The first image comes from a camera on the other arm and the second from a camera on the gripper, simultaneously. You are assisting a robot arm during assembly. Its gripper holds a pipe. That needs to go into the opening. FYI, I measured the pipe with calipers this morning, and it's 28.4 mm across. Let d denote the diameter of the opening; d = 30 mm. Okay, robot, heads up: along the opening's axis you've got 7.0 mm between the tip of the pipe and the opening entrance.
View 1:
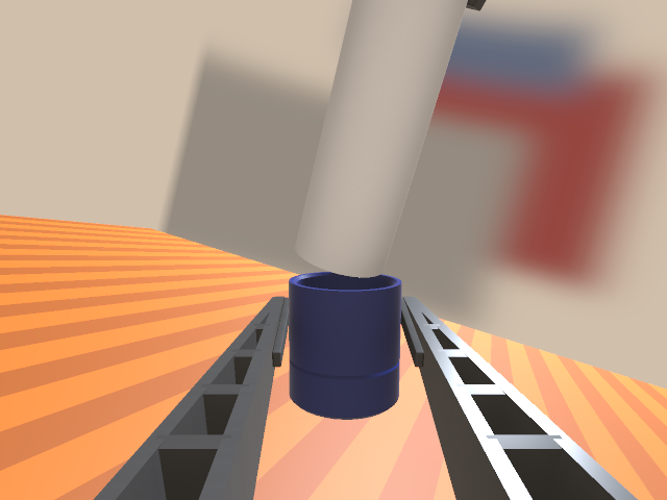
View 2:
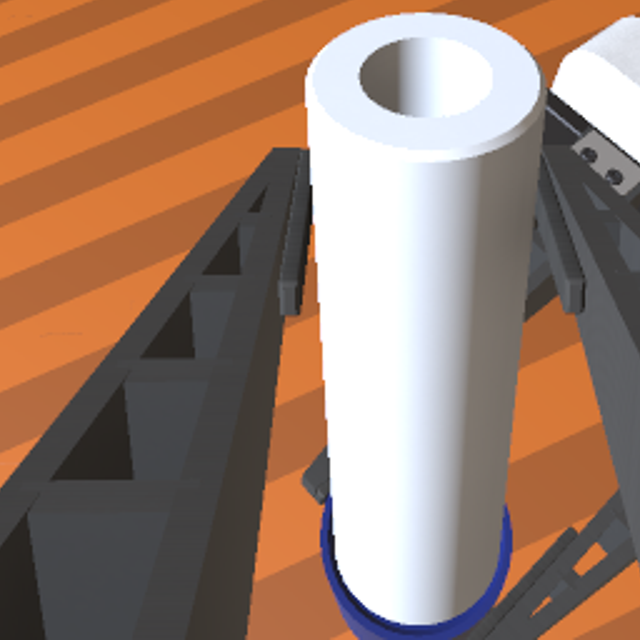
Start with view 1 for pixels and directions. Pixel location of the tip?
[339, 256]
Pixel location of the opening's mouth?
[345, 279]
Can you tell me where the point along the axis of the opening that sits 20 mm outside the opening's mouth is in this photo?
[345, 215]
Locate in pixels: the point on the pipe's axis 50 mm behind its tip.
[384, 90]
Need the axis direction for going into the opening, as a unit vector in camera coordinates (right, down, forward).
[-0.01, 1.00, 0.09]
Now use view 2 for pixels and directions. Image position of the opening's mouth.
[416, 533]
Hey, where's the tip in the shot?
[417, 539]
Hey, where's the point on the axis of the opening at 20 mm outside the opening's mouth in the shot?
[416, 509]
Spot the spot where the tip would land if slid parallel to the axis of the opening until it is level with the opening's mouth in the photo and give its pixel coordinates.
[416, 547]
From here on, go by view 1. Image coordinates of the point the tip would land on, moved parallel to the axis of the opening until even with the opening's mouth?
[339, 279]
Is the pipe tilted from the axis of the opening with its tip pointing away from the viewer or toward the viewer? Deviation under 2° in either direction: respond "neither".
away
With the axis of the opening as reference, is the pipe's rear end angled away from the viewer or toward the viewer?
toward
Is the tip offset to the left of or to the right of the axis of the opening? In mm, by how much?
left, 2 mm
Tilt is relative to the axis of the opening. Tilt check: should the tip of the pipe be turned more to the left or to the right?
right
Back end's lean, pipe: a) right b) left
a
